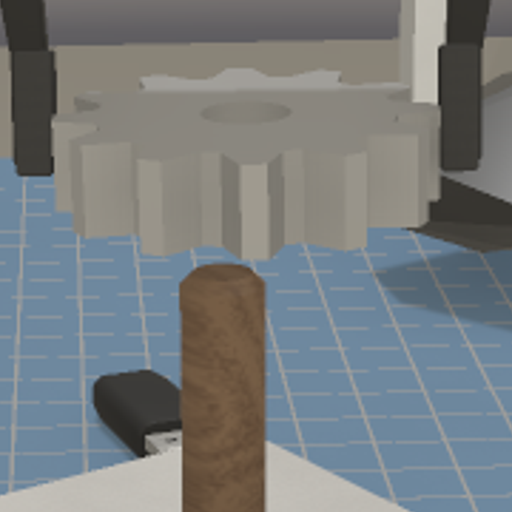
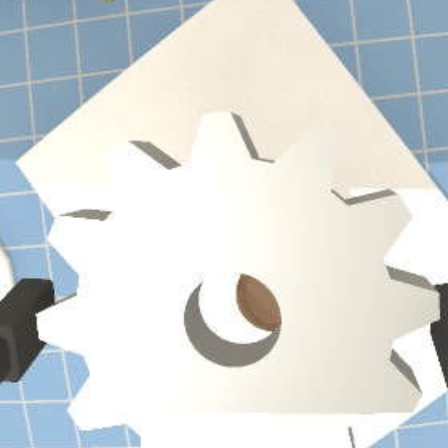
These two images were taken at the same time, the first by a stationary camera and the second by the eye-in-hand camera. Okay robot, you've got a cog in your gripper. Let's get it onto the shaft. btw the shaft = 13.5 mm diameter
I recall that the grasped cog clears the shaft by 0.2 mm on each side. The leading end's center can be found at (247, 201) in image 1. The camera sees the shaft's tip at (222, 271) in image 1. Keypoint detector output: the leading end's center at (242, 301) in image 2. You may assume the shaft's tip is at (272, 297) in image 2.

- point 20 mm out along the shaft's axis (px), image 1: (221, 146)
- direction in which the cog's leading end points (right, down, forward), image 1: [0.03, 0.94, 0.35]
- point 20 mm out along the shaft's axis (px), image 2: (262, 324)
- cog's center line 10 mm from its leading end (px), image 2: (235, 314)
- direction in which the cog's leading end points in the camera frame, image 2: [0.00, 0.01, 1.00]
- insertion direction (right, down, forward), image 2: [0.02, -0.01, 1.00]
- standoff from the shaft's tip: 11.8 mm
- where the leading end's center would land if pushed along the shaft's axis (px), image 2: (249, 287)
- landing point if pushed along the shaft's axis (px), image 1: (247, 275)

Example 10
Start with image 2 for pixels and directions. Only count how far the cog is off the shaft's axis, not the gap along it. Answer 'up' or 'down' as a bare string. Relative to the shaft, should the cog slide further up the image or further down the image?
down

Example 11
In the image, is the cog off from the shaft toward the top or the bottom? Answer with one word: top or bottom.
top

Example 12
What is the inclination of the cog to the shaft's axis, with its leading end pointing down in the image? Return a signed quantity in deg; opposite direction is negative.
1

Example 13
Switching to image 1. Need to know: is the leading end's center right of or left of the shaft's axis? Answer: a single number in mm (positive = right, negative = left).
3.9

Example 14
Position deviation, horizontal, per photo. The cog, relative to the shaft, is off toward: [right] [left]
Right

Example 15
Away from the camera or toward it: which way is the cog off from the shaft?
toward

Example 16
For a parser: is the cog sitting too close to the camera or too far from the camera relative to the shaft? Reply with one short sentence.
It is too close to the camera.
